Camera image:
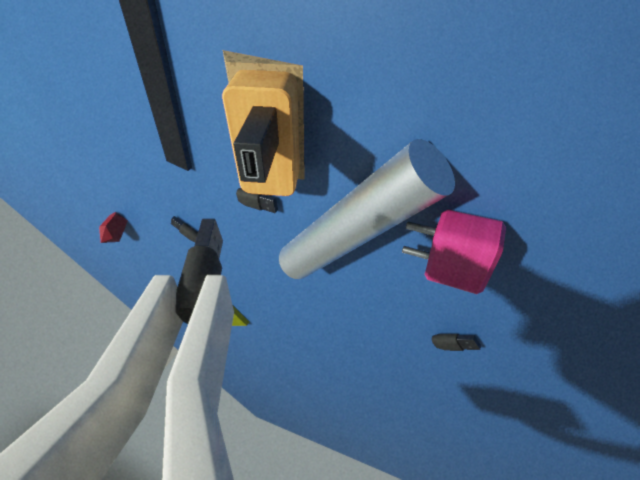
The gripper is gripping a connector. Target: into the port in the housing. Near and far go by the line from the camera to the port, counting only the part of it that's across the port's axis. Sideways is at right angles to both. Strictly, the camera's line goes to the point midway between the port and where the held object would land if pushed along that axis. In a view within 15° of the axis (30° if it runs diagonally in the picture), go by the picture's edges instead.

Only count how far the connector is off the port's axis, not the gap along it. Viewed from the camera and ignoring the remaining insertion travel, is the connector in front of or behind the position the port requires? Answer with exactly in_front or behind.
behind

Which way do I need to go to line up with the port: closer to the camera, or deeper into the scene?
Closer to the camera.

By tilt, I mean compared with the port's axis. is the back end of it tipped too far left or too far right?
right

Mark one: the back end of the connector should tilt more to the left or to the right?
left

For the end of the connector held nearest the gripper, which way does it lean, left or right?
right

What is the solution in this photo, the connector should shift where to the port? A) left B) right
B

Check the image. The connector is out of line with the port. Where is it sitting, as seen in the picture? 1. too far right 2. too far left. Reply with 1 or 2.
2
